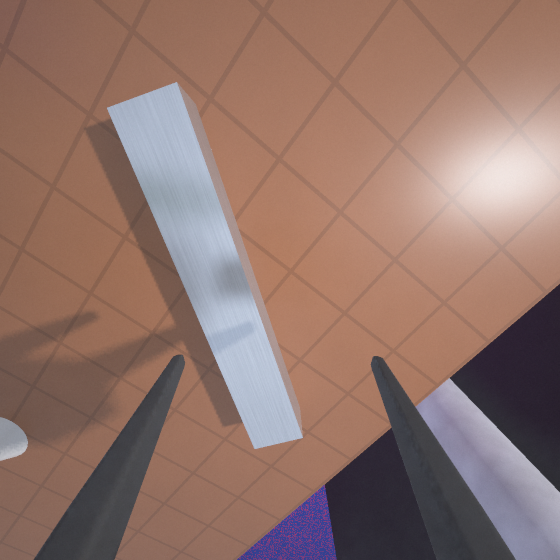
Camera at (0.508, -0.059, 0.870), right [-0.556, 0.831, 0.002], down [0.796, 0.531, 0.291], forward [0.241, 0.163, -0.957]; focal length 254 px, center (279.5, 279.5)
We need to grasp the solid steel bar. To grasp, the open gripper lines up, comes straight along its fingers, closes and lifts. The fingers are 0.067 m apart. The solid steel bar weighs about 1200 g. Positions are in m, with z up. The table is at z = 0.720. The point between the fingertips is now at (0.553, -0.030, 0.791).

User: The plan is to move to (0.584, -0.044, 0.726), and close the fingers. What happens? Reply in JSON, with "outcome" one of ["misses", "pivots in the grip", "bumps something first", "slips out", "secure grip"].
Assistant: {"outcome": "pivots in the grip"}

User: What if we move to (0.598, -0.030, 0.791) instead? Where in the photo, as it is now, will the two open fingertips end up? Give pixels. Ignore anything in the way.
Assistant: (129, 440) and (296, 441)

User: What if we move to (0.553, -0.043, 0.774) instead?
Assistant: (171, 319) and (333, 320)
